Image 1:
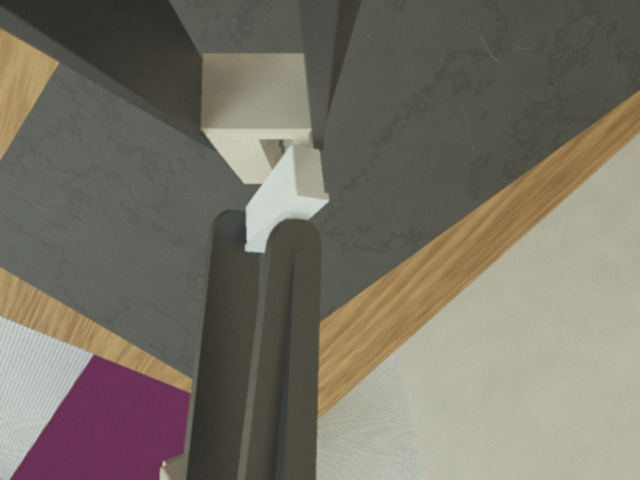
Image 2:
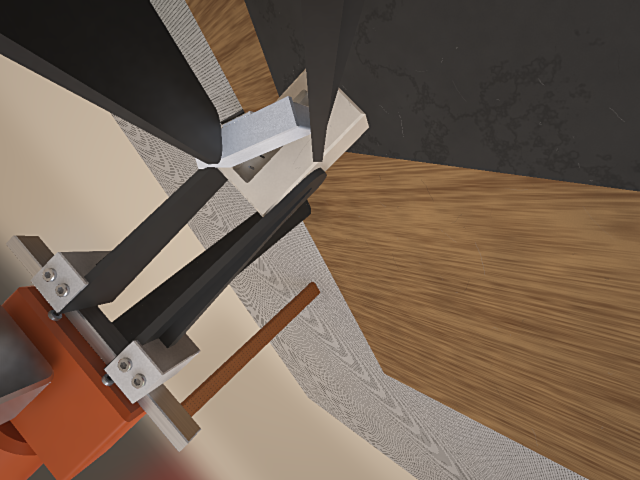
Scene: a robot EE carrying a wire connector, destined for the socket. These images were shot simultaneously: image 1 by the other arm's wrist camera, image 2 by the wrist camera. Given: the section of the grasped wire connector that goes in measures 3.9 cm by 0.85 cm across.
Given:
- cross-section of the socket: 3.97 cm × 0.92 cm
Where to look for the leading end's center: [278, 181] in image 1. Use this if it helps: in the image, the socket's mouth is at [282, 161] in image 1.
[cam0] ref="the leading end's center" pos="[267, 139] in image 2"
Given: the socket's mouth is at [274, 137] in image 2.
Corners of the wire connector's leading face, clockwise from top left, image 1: [291, 143], [320, 149], [268, 210], [245, 207]
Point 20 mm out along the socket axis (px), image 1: [282, 225]
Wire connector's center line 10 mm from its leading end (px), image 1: [280, 211]
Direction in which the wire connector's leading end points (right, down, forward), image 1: [-0.10, -0.93, 0.35]
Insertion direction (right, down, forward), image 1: [0.00, -1.00, 0.10]
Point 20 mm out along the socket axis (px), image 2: [255, 124]
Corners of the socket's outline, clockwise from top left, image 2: [303, 88], [321, 105], [247, 184], [231, 166]
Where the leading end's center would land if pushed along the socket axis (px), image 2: [273, 143]
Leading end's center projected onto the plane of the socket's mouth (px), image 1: [278, 160]
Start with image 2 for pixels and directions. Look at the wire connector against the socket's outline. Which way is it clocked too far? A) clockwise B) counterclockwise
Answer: A
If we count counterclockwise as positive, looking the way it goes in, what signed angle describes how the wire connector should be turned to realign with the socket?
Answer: 29°
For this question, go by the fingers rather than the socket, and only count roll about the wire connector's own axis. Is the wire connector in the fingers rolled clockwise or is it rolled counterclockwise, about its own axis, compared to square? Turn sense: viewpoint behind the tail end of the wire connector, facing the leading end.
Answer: Counterclockwise
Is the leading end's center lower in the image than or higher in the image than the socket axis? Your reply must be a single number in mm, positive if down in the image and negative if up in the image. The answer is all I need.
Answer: 2
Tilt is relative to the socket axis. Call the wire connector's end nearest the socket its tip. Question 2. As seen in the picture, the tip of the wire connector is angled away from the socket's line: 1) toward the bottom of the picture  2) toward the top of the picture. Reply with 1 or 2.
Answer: 2
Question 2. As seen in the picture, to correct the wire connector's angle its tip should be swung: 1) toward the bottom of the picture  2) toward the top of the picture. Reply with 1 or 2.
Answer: 1
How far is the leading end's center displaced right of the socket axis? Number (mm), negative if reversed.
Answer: -1
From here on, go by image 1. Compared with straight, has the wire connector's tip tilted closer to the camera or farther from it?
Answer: Farther from the camera.
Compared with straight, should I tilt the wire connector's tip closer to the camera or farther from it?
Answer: Closer to the camera.
